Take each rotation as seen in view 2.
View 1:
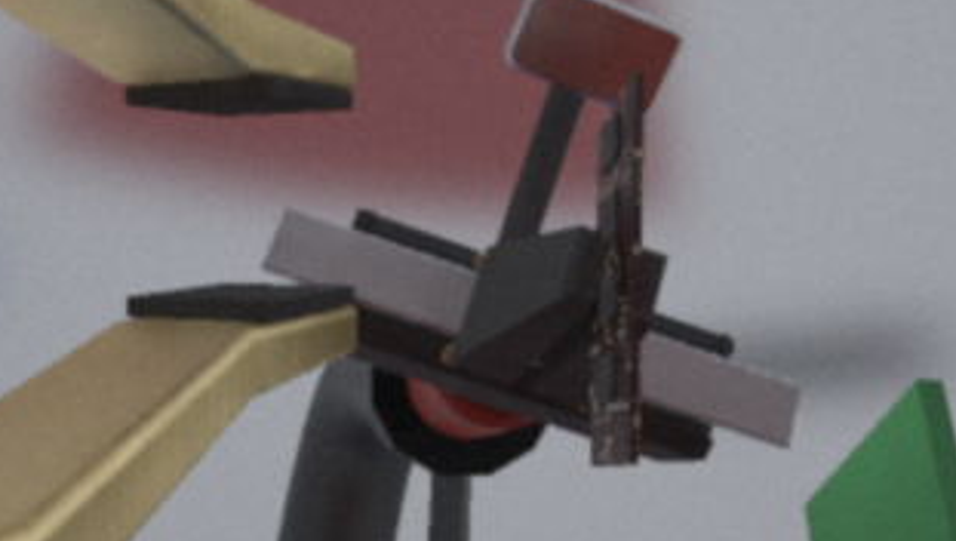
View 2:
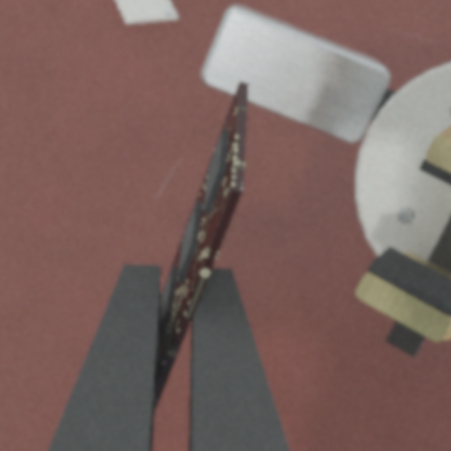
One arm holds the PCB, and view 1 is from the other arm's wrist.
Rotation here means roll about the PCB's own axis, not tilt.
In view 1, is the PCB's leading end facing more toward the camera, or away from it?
toward
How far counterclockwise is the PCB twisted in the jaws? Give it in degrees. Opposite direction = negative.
-14
